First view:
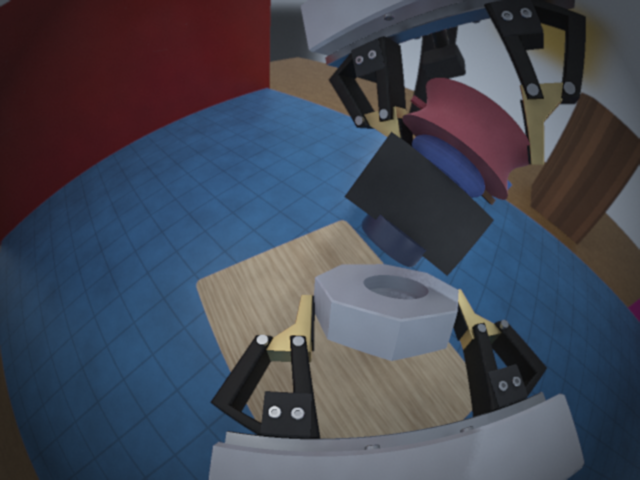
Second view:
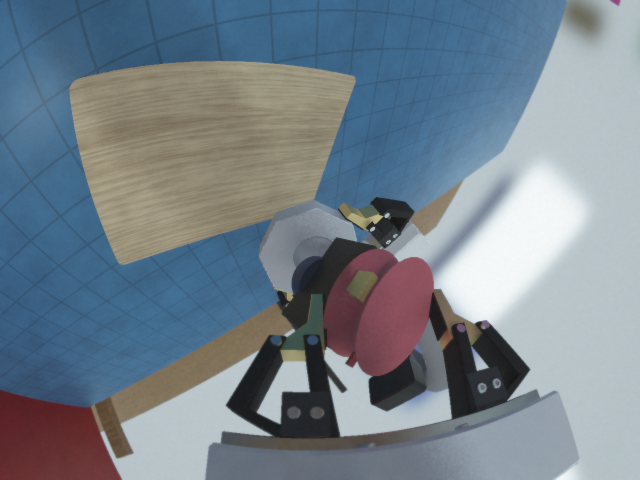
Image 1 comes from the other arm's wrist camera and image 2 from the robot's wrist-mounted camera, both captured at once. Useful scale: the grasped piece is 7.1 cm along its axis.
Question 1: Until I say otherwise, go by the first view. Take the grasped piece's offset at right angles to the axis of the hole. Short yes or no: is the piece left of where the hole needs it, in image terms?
Yes
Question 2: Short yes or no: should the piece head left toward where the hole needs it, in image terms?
No
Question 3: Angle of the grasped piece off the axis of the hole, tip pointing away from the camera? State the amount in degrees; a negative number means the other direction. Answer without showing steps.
+3
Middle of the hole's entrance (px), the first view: [396, 285]
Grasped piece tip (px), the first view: [387, 244]
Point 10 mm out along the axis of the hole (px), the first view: [399, 266]
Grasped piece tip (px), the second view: [311, 279]
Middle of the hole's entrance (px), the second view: [316, 257]
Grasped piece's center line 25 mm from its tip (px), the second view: [336, 291]
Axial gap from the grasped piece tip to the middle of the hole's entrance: 19.7 mm
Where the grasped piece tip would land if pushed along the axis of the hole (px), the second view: [308, 263]
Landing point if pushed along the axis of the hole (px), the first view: [381, 284]
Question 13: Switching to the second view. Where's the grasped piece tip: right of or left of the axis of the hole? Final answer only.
Left
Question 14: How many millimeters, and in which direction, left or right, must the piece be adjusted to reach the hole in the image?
6.2 mm, right
